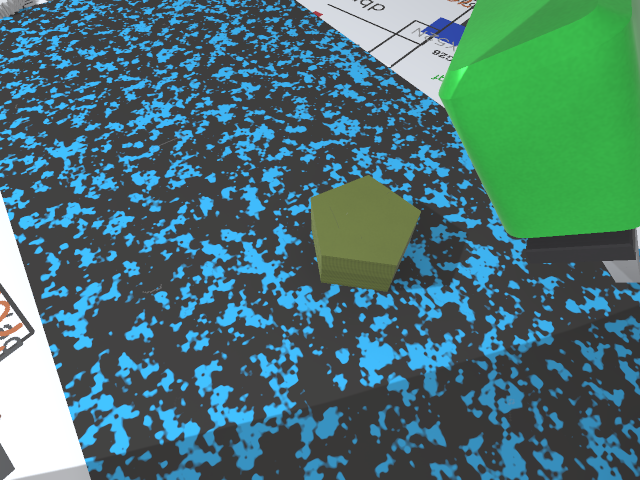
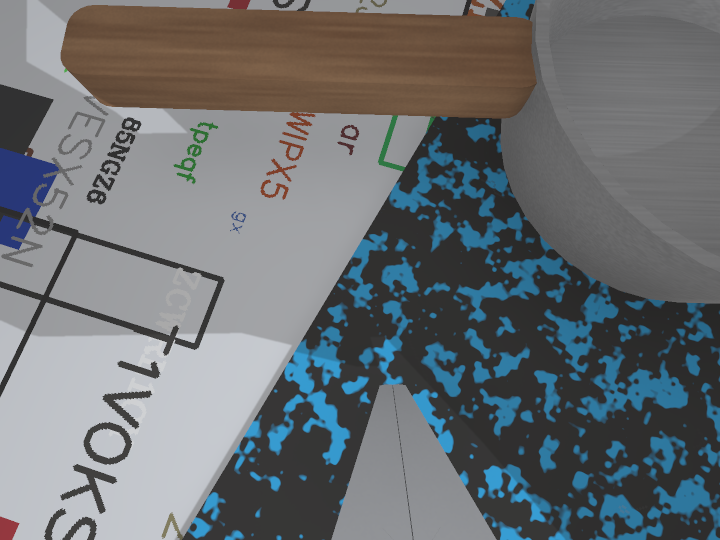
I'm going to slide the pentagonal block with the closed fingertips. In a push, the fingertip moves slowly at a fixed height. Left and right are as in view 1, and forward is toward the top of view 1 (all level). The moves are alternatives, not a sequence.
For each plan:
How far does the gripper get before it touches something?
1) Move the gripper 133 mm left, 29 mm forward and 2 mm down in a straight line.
About 80 mm
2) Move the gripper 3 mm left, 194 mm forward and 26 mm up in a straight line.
All the way
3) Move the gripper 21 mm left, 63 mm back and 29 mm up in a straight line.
All the way
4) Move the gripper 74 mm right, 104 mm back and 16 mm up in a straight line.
About 75 mm
